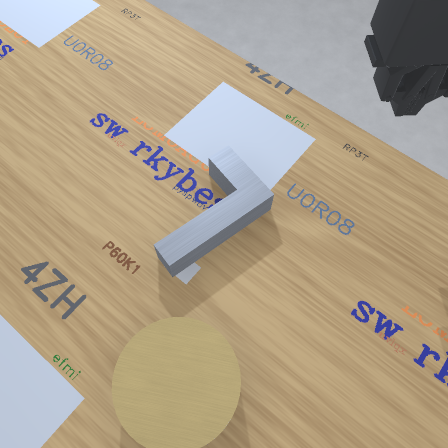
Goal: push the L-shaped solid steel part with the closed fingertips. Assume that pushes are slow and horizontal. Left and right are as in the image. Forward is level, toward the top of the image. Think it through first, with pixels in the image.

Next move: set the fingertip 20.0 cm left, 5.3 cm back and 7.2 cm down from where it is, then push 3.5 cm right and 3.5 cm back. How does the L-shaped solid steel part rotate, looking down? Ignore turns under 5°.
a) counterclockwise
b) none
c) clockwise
Center of mass: [220, 211]
Path: [140, 212] to [180, 252]
Looking along the push, its line passes 5.1 cm right of the center of mass.
Pushing on the right turns it counterclockwise.
Answer: a
